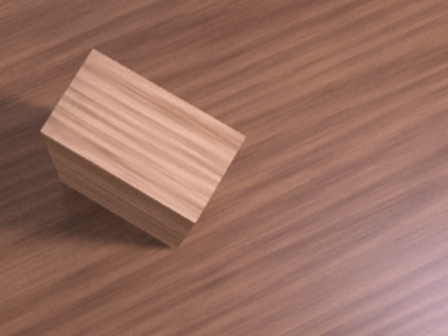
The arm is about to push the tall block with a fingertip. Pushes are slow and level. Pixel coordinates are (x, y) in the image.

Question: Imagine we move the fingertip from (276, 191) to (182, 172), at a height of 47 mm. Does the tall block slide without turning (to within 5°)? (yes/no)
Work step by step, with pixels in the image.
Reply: In the image, it goes mostly left.
The center of mass is at (140, 162).
The push's line passes through the center of mass.
Pushing left, through the center of mass, slides it with almost no turn.
Answer: yes
